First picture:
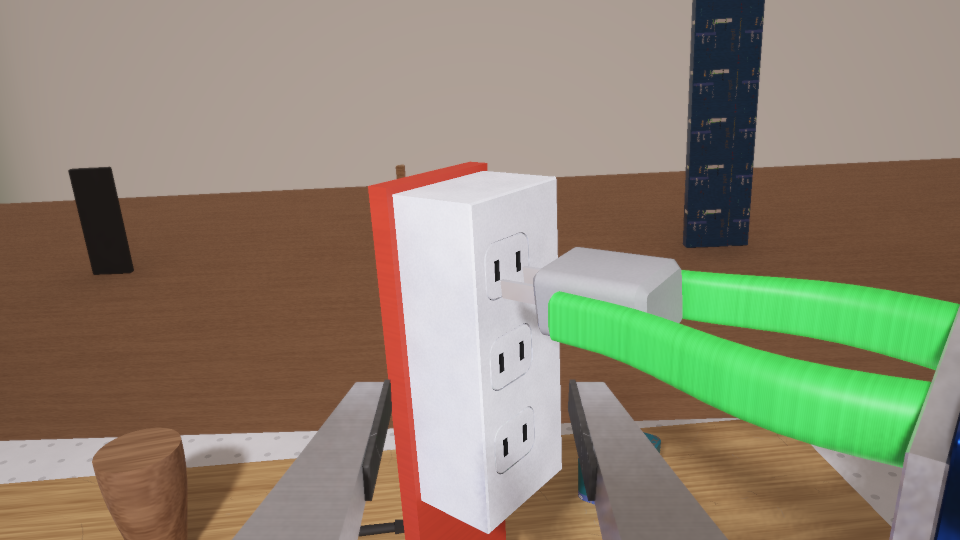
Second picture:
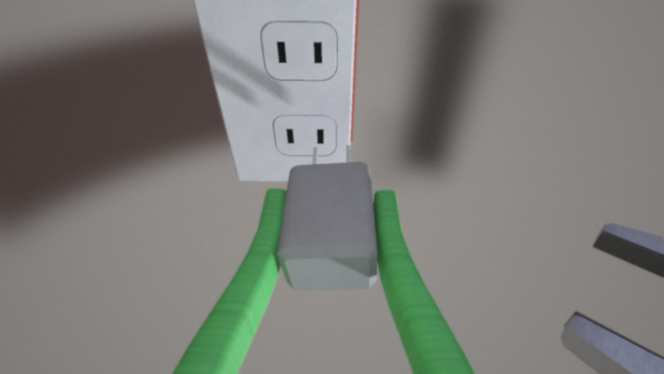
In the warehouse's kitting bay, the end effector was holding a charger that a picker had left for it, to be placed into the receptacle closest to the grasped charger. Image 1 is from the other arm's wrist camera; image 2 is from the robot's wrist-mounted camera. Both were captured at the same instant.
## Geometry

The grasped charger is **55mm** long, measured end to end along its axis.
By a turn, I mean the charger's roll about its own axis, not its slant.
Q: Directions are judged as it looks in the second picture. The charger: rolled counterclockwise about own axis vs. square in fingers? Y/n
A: yes
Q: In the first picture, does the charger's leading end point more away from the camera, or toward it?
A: away
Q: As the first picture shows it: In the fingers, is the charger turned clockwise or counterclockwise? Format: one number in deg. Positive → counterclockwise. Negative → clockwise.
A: 5
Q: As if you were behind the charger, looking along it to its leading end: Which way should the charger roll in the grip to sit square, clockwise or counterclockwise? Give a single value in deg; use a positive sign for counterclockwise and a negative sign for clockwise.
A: -5
